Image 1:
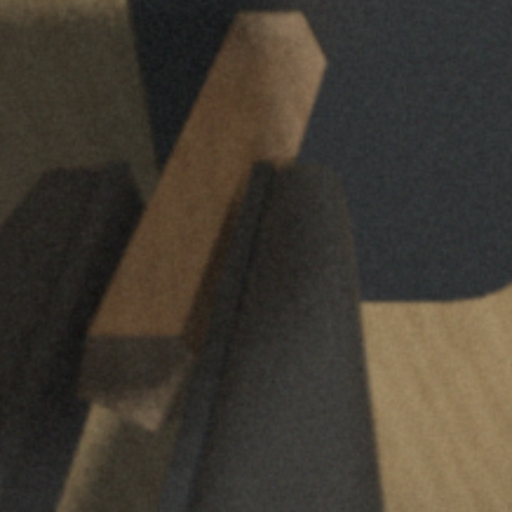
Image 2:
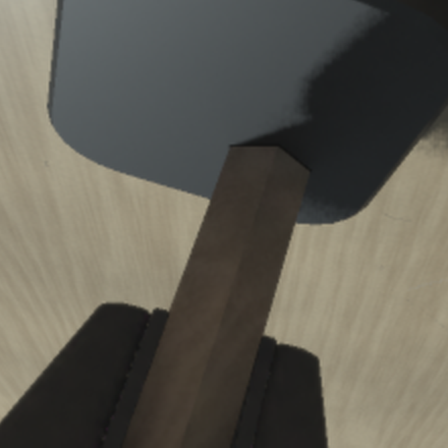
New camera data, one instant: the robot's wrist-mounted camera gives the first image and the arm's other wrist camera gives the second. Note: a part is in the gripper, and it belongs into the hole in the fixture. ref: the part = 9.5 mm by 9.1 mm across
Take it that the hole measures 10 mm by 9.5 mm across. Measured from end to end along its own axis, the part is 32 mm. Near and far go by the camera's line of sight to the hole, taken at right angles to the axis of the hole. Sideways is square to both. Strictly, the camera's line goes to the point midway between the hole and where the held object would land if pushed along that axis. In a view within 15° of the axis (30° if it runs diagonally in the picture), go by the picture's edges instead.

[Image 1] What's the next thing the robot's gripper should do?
It's lined up and straight, so push it straight in.
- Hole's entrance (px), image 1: (275, 47)
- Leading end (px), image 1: (274, 48)
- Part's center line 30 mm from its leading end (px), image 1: (154, 350)
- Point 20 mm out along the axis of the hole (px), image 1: (206, 225)
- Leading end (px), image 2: (267, 165)
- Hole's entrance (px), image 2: (267, 163)
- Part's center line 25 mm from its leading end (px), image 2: (189, 401)
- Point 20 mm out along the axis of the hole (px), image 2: (207, 343)
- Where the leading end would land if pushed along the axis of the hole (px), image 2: (267, 164)
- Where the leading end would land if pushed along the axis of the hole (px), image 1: (275, 47)
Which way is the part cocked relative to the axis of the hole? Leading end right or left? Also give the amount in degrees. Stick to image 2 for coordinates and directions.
0°
